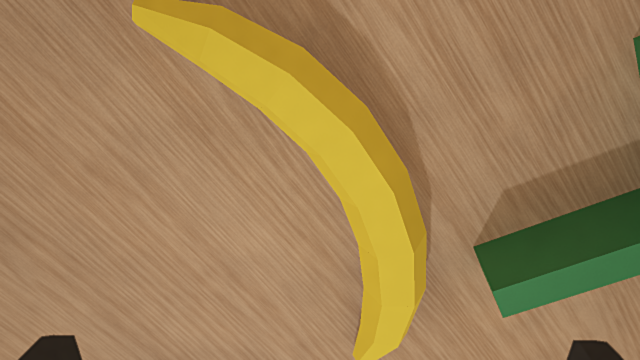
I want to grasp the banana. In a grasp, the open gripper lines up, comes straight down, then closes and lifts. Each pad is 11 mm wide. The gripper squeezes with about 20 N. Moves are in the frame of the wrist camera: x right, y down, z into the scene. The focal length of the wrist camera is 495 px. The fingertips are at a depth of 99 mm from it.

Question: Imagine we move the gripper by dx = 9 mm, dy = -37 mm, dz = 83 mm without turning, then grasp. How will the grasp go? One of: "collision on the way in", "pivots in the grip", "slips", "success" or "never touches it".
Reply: slips

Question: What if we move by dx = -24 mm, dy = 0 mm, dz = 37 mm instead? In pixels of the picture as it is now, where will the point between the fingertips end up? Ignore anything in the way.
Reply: (236, 305)

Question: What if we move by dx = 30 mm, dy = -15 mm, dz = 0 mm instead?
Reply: (474, 280)

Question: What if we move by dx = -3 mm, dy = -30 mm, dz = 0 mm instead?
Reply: (307, 203)

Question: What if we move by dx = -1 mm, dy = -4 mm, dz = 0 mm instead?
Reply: (317, 330)

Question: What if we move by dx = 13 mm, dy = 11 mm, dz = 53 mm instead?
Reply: (365, 330)

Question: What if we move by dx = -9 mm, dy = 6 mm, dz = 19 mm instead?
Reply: (284, 348)
